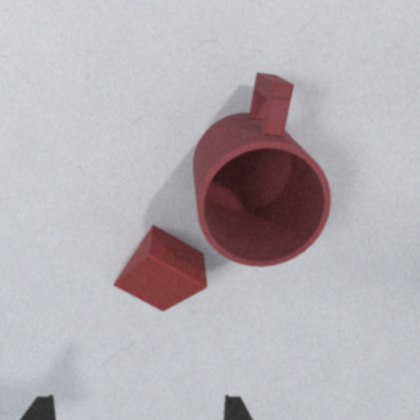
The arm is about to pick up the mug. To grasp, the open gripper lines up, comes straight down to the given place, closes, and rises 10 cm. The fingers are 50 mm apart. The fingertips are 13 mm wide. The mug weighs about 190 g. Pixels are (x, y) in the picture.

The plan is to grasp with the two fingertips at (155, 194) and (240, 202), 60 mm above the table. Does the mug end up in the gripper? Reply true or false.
true
